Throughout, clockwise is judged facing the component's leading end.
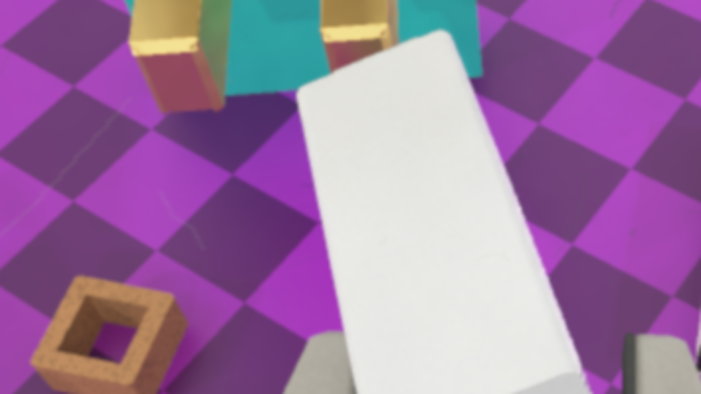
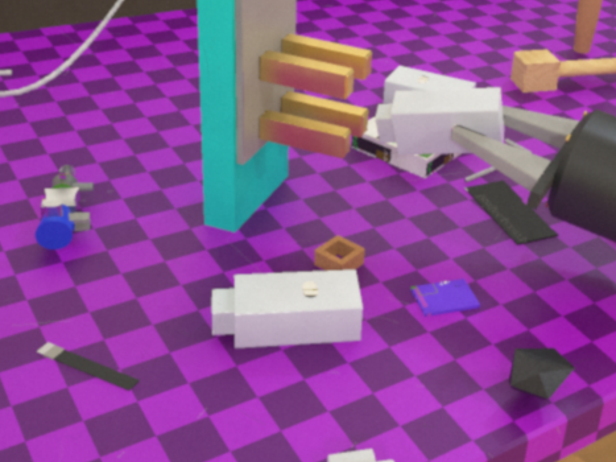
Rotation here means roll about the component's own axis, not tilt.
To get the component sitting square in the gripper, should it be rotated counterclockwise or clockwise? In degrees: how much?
Counterclockwise, 16 degrees
